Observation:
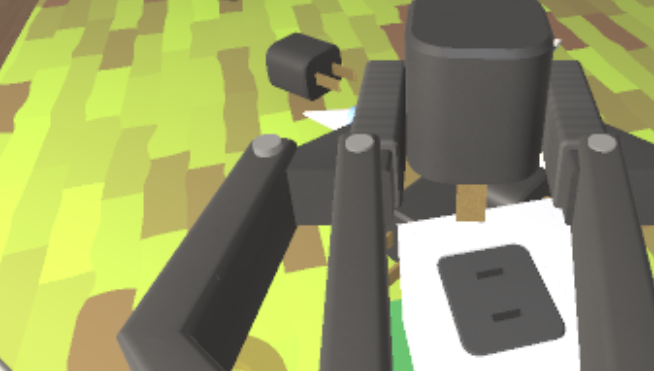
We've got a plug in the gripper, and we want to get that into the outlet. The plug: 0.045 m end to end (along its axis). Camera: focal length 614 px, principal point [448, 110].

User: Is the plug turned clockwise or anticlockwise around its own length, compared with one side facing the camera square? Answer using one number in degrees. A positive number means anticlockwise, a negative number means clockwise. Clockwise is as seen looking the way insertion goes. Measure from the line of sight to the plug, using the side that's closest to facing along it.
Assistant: 4
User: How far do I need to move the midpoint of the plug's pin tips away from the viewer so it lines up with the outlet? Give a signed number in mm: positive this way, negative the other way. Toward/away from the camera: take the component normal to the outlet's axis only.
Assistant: -7.9
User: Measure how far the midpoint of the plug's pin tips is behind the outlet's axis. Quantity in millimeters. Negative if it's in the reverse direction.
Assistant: 7.9
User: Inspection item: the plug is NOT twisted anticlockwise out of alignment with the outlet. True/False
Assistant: True
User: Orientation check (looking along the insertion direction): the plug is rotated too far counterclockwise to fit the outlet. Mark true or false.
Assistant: False
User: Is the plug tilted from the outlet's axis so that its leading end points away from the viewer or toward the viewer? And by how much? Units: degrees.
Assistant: Toward, 1 deg
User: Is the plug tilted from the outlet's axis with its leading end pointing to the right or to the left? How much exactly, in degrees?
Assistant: Left, 1 deg
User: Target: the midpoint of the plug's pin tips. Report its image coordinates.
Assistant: [469, 201]
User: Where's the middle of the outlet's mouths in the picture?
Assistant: [498, 293]
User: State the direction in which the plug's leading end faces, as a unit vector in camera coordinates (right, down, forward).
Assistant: [-0.02, 0.84, 0.54]
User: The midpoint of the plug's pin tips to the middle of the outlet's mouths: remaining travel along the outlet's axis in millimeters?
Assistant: 20.9 mm
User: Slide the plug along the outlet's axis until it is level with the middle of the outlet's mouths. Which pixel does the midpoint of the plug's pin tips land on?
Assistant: [467, 266]
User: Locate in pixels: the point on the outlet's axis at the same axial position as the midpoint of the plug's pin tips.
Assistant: [502, 227]
